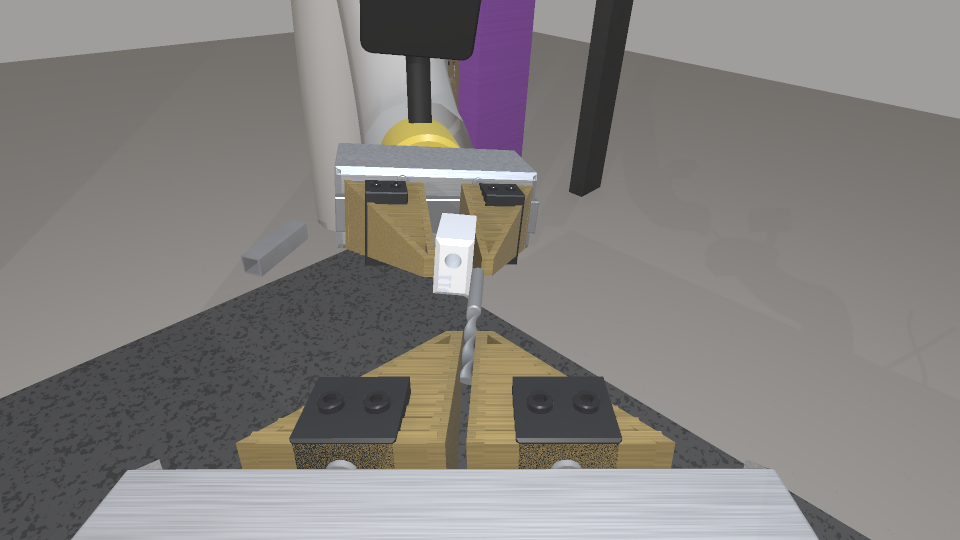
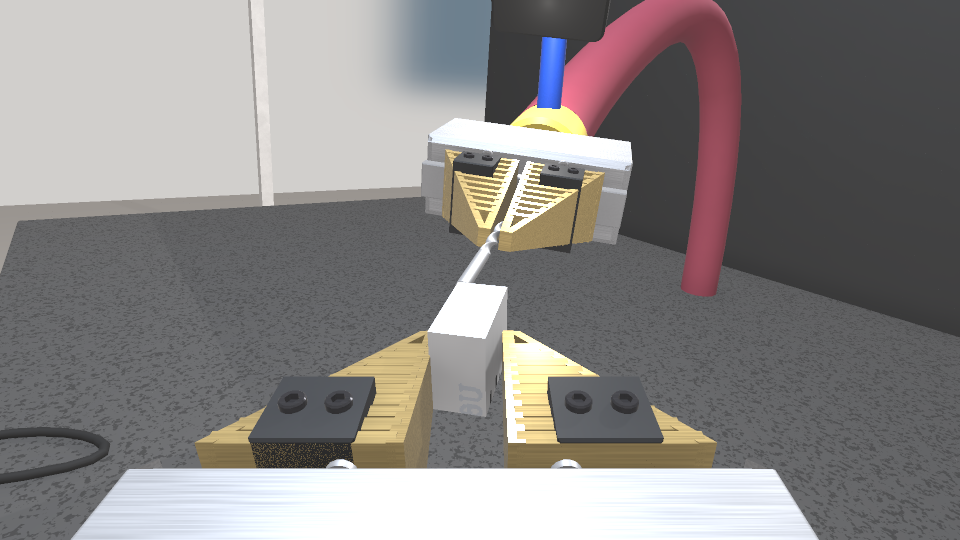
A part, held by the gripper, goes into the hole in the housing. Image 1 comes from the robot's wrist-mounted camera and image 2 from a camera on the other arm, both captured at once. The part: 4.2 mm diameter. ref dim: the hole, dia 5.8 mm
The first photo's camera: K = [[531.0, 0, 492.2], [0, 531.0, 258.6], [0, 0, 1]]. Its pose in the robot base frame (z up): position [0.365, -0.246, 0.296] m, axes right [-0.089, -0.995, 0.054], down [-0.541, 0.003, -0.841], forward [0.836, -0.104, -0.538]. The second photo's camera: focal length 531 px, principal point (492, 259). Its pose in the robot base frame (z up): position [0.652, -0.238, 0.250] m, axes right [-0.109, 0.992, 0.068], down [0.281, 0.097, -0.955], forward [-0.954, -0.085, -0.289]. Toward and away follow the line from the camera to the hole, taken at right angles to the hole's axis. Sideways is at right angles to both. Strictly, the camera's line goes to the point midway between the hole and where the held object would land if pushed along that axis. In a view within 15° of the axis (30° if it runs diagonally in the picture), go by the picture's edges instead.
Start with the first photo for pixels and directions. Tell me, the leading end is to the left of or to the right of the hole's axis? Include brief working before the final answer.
Leading end at (477, 272), hole at (453, 261)
Gap along the axis ≈ 8.3 mm
Pushed straight in, it lands at (478, 262)
Its miss has a component of 25.4 px right
Scale that way ≈ 2.91 px/mm
Offset = 25.4 / 2.91 = 8.7 mm
So: Right
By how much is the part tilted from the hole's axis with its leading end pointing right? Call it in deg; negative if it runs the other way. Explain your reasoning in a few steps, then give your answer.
Leading end at (477, 272)
50 mm back along its center line: (468, 364)
If it were straight, that would be at (472, 362)
The difference has a component of 3.5 px left
At about 4.09 px/mm, that's 3.5 / 4.09 = 0.9 mm
Its rear end leans asin(0.9 / 50) = 1° that way, so its leading end points right
So: 1
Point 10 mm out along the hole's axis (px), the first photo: (451, 273)
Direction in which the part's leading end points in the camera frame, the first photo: [0.02, -0.43, 0.90]
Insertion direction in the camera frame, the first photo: [0.00, -0.41, 0.91]
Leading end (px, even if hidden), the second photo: (461, 287)
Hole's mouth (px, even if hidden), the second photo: (484, 306)
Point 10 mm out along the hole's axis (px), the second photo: (492, 289)
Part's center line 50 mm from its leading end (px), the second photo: (499, 229)
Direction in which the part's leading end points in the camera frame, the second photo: [-0.23, 0.39, -0.89]
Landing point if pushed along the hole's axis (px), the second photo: (453, 301)
